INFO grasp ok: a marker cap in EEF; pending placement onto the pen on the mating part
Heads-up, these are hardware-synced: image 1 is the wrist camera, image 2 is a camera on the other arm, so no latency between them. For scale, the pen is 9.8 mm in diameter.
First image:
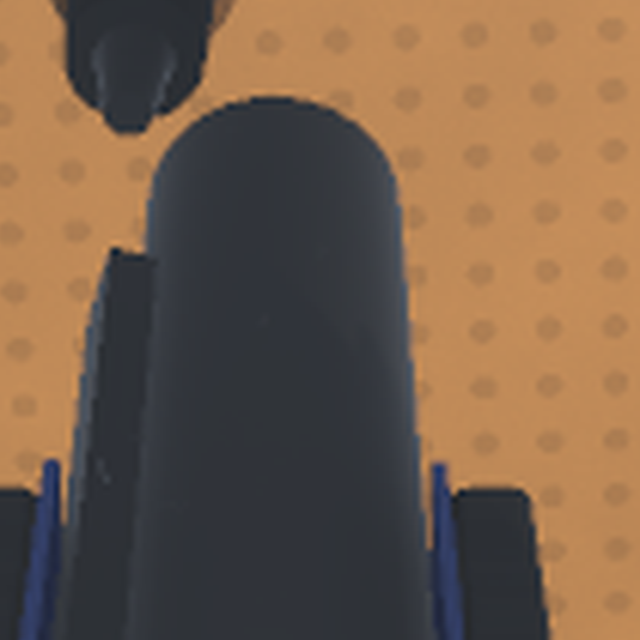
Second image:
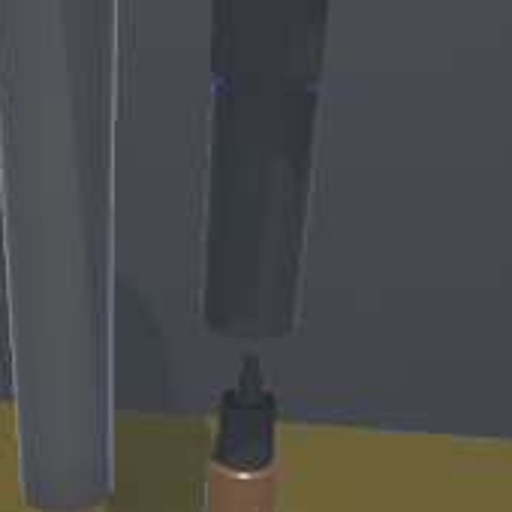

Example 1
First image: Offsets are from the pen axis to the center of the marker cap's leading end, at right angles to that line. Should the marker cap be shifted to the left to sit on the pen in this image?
Yes
